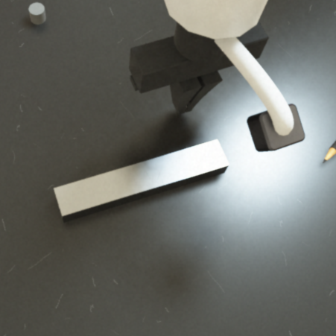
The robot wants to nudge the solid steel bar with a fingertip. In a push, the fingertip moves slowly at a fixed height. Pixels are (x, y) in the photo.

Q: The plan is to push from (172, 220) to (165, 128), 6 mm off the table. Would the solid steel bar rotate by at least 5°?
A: Yes.
